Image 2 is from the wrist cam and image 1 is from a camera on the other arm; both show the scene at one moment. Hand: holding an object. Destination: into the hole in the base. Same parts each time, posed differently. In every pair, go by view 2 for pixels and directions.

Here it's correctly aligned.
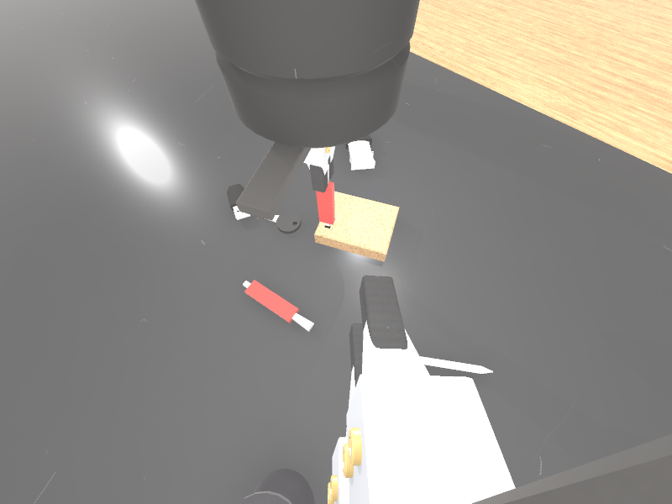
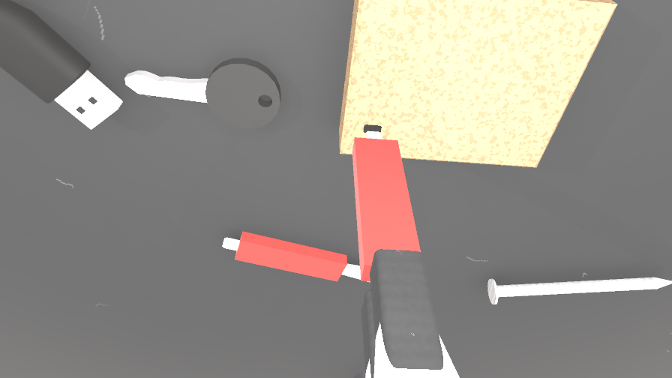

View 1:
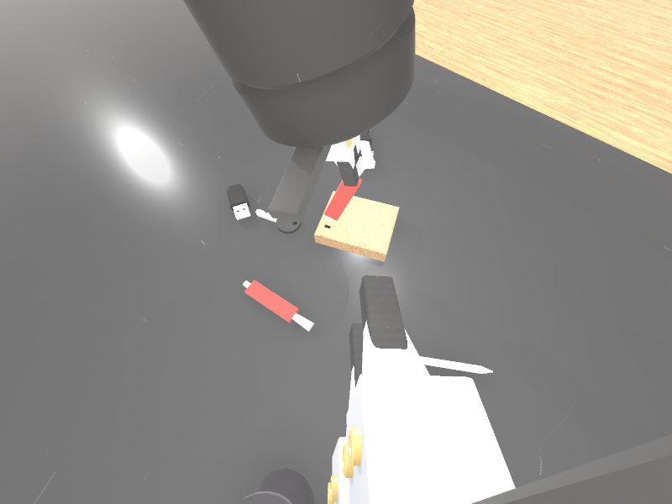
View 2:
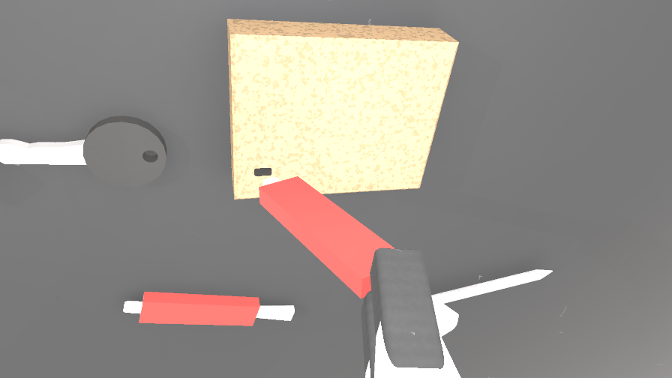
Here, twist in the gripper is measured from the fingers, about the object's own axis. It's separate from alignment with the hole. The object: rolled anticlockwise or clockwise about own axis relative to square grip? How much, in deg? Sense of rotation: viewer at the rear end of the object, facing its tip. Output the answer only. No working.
Clockwise, 4 degrees
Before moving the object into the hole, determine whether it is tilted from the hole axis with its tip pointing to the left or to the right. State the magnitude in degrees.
Left, 21 degrees
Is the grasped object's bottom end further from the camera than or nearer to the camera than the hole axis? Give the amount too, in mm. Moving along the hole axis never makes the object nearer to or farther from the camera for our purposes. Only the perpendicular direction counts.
Nearer, 2 mm
